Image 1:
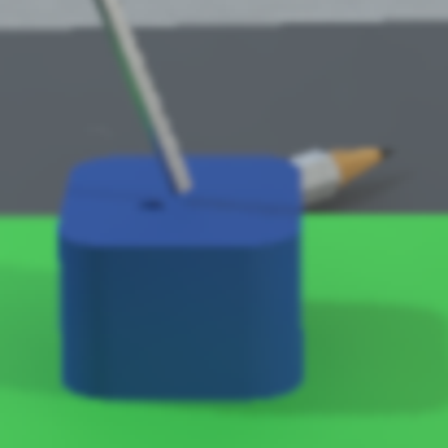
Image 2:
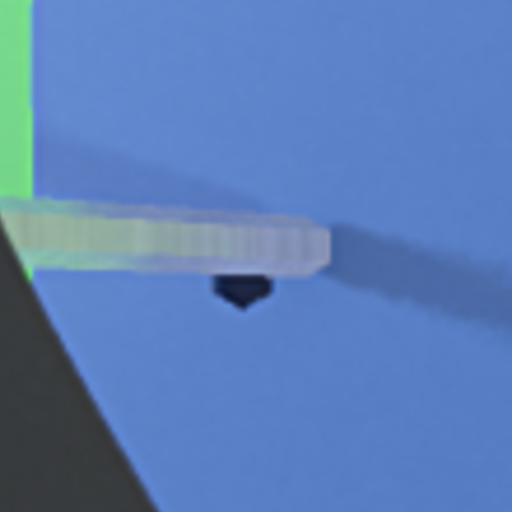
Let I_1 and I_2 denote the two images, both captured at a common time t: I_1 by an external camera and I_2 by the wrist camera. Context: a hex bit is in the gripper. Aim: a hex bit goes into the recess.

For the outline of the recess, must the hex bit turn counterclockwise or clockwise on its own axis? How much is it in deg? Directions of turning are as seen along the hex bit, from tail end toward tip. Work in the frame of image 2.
0°

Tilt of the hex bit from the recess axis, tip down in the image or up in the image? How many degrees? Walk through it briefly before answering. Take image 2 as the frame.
Tip at [308, 246]
30 mm back along its center line: [73, 234]
If it were straight, that would be at [231, 243]
The difference has a component of 9.9 px up in the image
At about 16.29 px/mm, that's 9.9 / 16.29 = 0.6 mm
Its tail end leans asin(0.6 / 30) = 1° that way, so its tip points down in the image
Final answer: Down, 1°

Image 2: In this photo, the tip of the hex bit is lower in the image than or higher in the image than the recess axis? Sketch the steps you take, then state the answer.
Tip at [308, 246], recess at [241, 274]
Gap along the axis ≈ 1.9 mm
Pushed straight in, it lands at [312, 246]
Its miss has a component of 27.6 px up in the image
Scale that way ≈ 14.14 px/mm
Offset = 27.6 / 14.14 = 2.0 mm
Final answer: Higher

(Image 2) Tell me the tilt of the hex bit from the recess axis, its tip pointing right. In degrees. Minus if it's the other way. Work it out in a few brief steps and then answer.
Tip at [308, 246]
30 mm back along its center line: [73, 234]
If it were straight, that would be at [231, 243]
The difference has a component of 164.0 px left
At about 15.76 px/mm, that's 164.0 / 15.76 = 10.4 mm
Its tail end leans asin(10.4 / 30) = 20° that way, so its tip points right
Final answer: 20

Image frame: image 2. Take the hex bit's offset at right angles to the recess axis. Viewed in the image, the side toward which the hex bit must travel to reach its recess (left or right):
Left

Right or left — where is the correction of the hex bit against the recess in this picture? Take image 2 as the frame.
Left
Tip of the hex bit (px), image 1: [182, 190]
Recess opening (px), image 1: [152, 205]
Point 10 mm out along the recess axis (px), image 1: [150, 148]
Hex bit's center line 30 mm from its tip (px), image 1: [118, 30]
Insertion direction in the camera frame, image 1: [0.02, 0.97, 0.25]
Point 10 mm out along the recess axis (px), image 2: [215, 275]
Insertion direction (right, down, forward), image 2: [0.30, 0.17, 0.94]
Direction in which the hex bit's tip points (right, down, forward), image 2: [0.61, 0.16, 0.78]
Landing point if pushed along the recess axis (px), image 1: [182, 201]
